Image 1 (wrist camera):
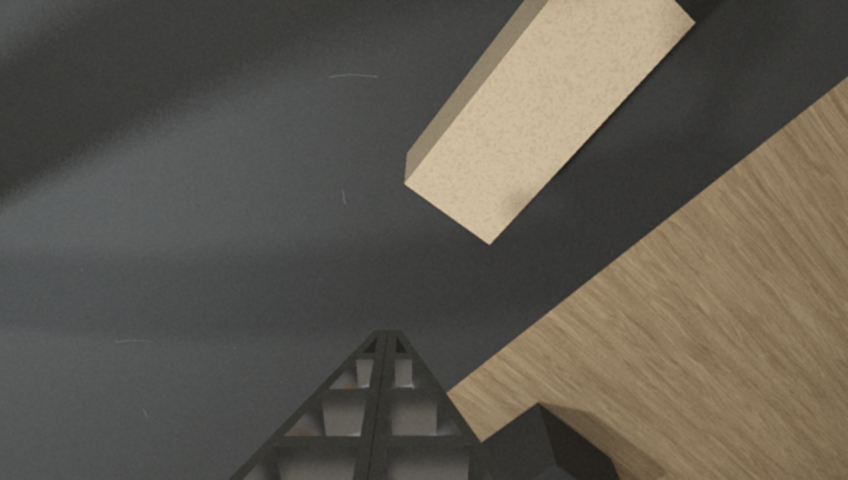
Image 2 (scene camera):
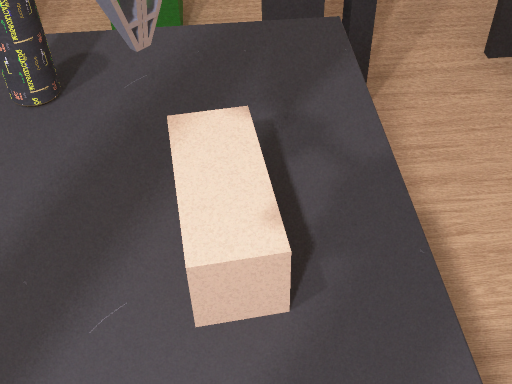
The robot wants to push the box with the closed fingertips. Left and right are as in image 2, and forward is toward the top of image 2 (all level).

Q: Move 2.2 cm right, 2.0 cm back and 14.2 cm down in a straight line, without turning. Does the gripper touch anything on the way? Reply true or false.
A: false
